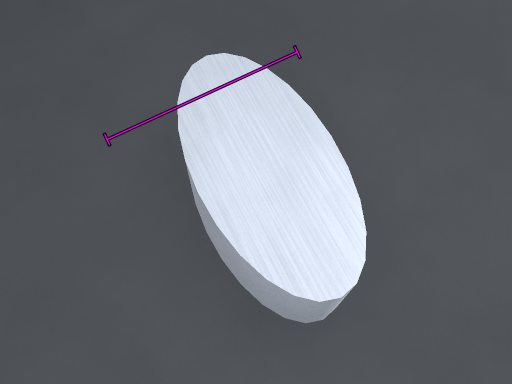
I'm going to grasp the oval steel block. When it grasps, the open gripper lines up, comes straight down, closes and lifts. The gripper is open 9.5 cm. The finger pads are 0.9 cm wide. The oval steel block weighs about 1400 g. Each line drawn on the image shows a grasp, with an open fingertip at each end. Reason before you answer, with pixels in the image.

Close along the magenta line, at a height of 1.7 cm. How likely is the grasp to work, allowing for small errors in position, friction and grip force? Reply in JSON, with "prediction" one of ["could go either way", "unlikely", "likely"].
Open fingertips: (107, 139) and (297, 52)
Way in: clear.
The fingers overlap it by 2.4 cm from their tips.
They meet a corner or a slope.
That's too steep for friction to hold.
Answer: {"prediction": "unlikely"}
